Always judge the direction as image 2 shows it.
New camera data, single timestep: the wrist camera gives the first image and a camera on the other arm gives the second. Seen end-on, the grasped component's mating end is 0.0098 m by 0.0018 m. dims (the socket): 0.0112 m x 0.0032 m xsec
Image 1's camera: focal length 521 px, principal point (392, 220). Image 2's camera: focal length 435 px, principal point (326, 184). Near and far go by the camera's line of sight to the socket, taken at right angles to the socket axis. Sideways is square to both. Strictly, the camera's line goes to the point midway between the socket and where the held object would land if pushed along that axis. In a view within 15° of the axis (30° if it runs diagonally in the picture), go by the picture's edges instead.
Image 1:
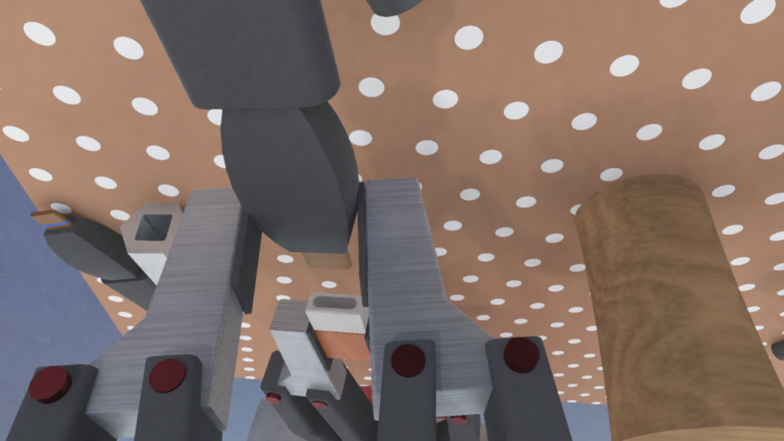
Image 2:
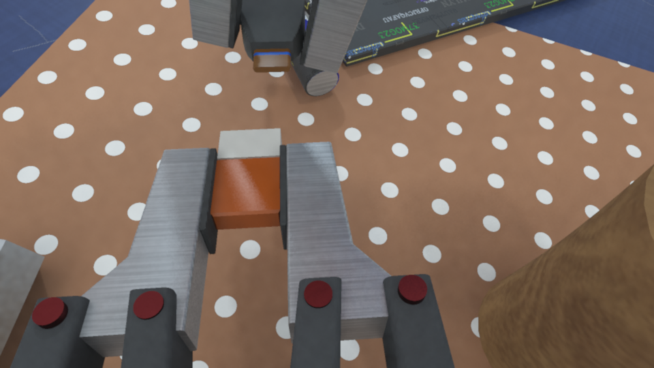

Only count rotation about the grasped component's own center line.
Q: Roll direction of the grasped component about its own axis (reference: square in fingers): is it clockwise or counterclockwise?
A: counterclockwise

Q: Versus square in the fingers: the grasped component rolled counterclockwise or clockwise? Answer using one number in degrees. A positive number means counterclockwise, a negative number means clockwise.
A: 12.3
